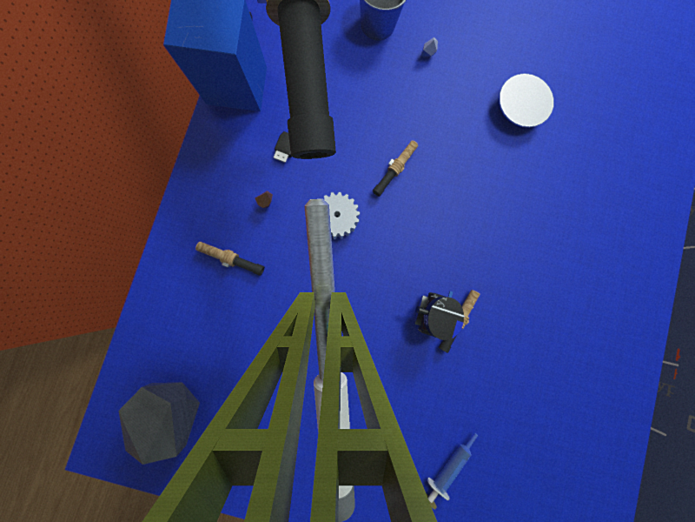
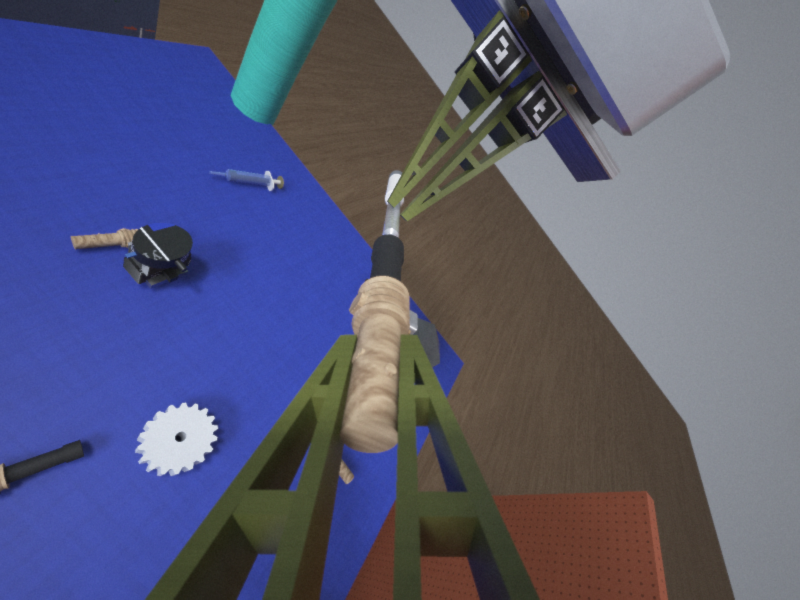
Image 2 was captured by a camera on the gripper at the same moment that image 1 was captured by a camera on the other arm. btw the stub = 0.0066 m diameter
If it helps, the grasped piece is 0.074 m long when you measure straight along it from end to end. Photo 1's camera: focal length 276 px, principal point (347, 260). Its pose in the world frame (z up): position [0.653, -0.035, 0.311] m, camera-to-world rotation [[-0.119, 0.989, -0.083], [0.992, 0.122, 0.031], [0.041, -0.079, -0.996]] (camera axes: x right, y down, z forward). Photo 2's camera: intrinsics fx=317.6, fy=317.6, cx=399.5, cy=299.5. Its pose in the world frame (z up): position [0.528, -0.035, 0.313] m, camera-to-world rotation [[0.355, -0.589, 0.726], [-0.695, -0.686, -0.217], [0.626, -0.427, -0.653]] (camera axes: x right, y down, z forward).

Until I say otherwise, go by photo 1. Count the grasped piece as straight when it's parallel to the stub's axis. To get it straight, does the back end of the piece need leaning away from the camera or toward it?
Toward the camera

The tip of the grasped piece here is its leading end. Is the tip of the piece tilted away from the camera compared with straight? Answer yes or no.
no

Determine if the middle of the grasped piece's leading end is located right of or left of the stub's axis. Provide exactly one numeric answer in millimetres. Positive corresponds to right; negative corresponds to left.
0.2

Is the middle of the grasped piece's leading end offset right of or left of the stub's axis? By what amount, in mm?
right, 0.2 mm

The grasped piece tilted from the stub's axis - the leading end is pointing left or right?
right

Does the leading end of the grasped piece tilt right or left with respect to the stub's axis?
right
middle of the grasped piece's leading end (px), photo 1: (313, 155)
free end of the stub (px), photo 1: (316, 199)
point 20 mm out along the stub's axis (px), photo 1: (309, 115)
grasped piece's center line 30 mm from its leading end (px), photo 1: (299, 18)
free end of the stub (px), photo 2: (390, 237)
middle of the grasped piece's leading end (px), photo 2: (388, 248)
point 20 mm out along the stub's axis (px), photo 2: (387, 259)
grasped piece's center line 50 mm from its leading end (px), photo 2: (379, 343)
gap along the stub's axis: 10.8 mm
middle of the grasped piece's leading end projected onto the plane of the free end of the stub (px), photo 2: (389, 237)
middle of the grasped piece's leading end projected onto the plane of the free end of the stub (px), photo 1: (317, 199)

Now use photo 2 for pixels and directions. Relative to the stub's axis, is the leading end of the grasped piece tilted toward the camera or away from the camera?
toward

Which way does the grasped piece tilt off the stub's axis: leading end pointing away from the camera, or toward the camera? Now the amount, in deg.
toward, 3 deg
